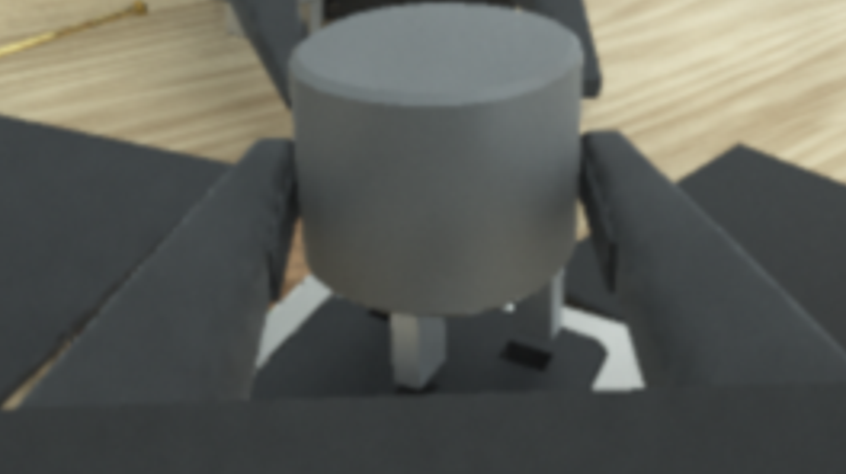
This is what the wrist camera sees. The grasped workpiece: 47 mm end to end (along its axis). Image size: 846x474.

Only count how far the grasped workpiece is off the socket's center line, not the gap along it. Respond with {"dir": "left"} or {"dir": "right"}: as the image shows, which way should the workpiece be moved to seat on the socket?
{"dir": "left"}
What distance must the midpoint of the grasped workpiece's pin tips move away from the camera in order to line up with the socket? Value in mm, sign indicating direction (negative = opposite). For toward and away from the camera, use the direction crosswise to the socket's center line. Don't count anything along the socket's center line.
-3
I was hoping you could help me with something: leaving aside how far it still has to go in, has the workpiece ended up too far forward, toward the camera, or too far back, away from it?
back
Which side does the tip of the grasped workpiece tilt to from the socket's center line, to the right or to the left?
Right
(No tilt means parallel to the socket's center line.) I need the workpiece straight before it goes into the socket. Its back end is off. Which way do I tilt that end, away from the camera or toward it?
Toward the camera.
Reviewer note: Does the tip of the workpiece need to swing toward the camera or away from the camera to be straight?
The tip needs to swing 3° away from the camera.
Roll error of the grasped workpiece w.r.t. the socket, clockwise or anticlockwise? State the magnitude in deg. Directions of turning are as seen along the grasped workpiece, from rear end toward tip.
3° clockwise
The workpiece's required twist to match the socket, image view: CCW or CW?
CCW
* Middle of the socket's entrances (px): (432, 368)
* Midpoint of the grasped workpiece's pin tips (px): (443, 345)
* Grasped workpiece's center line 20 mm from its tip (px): (441, 225)
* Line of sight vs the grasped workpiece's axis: 56°
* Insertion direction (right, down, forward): [-0.08, 0.90, 0.42]
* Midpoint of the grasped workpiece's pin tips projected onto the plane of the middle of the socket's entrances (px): (443, 354)
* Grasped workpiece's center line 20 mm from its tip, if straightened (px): (454, 229)
